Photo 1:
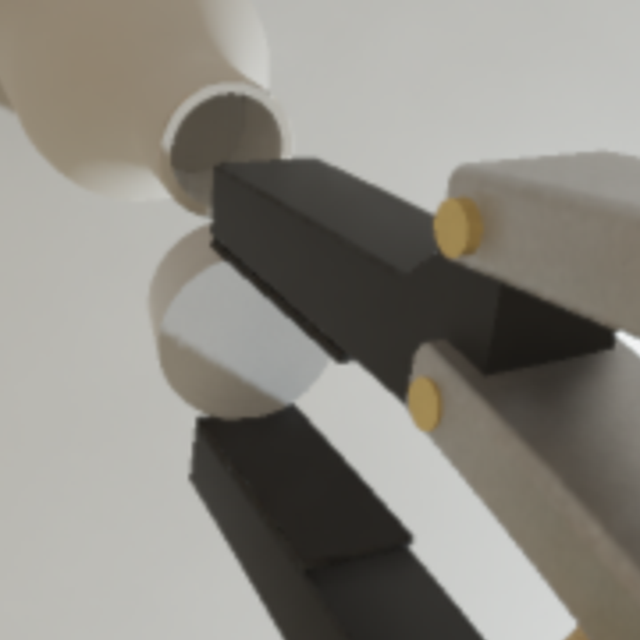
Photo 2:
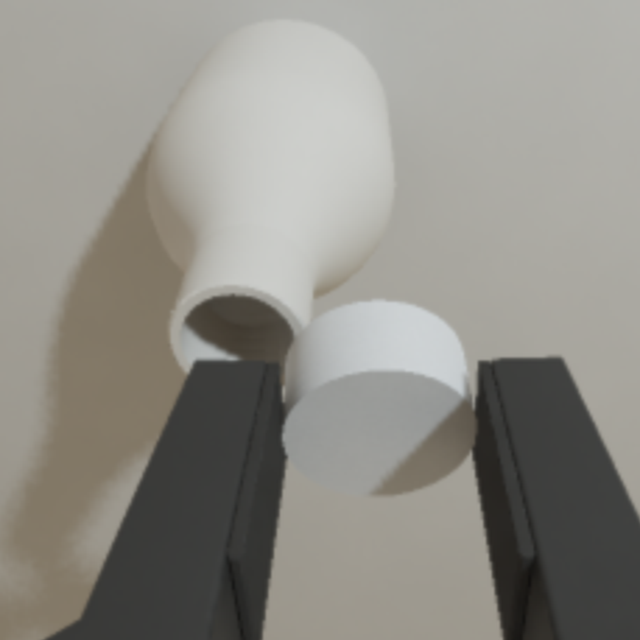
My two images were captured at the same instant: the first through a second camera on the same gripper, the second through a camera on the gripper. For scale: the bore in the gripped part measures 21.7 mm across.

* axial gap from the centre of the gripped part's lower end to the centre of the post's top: 6.2 mm
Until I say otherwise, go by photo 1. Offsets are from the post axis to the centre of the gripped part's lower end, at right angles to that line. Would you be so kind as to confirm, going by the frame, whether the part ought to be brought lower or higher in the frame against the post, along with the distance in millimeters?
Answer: Higher, 19.6 mm
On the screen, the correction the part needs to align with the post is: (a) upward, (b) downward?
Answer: (a) upward
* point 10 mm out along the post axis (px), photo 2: (229, 386)
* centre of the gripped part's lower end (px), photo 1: (231, 297)
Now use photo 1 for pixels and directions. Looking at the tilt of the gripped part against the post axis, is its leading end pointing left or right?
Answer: right
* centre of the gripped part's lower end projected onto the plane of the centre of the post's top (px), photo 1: (219, 279)
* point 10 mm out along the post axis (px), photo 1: (250, 172)
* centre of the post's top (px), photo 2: (237, 343)
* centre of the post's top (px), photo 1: (227, 151)
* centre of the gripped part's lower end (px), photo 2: (375, 368)
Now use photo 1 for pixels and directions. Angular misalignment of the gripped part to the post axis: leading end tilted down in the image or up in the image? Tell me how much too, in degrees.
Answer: up, 2°
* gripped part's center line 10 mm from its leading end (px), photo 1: (244, 329)
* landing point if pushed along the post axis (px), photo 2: (373, 341)
